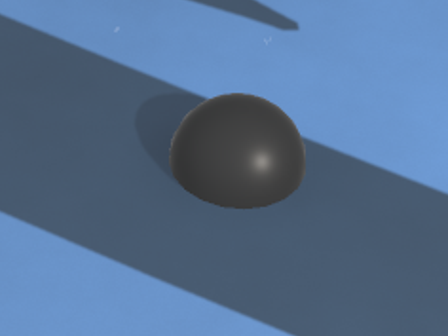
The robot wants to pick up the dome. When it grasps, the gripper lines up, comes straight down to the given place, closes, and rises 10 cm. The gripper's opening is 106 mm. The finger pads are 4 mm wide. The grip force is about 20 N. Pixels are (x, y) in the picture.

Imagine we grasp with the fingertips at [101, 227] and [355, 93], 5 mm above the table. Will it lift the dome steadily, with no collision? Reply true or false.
true
